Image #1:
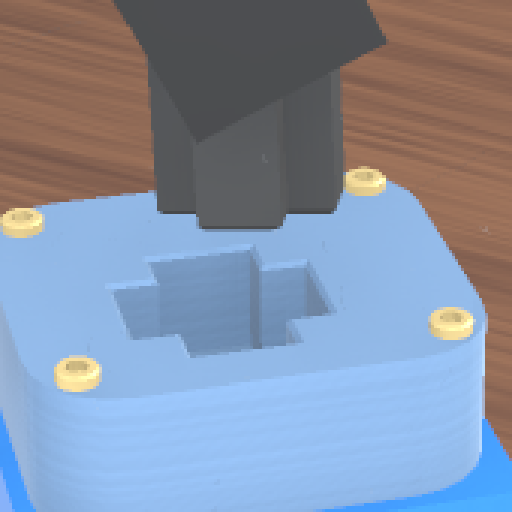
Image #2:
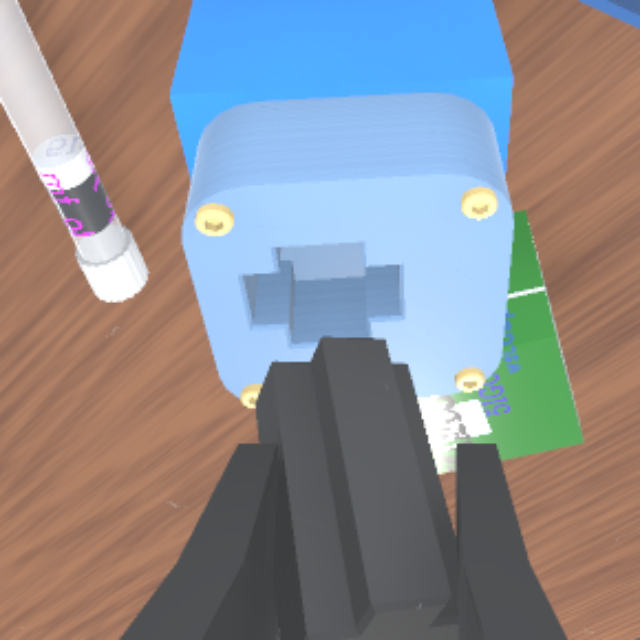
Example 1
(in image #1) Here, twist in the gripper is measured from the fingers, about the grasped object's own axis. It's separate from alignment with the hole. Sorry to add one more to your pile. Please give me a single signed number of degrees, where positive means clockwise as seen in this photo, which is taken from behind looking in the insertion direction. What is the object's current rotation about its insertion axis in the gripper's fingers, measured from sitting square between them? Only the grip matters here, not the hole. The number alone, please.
21
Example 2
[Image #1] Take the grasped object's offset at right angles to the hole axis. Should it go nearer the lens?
Yes
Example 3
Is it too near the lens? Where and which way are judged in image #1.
No
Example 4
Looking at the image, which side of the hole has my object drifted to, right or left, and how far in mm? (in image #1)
Right, 3.8 mm
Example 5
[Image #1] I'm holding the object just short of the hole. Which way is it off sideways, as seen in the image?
Right.
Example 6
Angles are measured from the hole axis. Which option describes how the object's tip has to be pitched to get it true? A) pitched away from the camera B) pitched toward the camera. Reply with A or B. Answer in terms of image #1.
A
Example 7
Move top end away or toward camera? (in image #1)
toward
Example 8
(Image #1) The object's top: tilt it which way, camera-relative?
Toward the camera.
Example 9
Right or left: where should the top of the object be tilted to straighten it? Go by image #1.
right
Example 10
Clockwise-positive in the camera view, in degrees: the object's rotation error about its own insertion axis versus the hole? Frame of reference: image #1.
21°
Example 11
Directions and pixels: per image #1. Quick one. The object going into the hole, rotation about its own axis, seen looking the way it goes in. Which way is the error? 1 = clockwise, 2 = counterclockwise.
1
